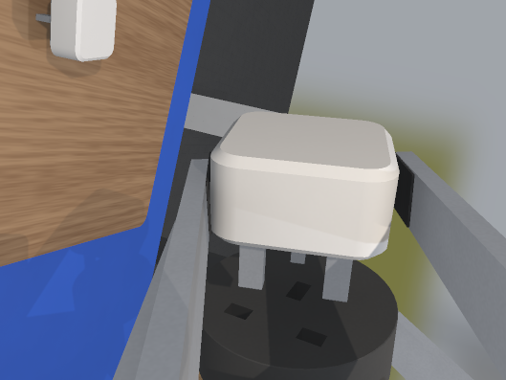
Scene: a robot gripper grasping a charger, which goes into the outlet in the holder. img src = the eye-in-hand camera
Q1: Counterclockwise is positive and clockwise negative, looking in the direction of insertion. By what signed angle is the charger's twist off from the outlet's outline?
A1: +18°
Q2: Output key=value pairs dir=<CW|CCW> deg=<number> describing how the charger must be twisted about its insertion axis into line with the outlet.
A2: dir=CW deg=18
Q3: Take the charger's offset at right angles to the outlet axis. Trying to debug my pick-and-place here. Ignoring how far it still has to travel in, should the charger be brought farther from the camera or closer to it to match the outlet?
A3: Closer
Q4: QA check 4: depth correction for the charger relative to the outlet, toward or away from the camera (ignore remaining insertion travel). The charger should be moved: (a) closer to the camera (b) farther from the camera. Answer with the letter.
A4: a
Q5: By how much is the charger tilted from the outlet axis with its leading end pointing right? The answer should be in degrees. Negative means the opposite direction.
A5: -2
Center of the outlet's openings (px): [288, 304]
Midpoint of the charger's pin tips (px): [296, 271]
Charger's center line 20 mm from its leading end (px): [301, 207]
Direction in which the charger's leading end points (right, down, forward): [-0.04, 0.92, 0.38]
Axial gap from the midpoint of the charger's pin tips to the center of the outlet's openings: 10.8 mm
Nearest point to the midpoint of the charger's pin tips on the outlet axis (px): [289, 272]
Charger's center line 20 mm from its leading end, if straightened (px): [298, 206]
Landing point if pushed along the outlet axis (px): [294, 303]
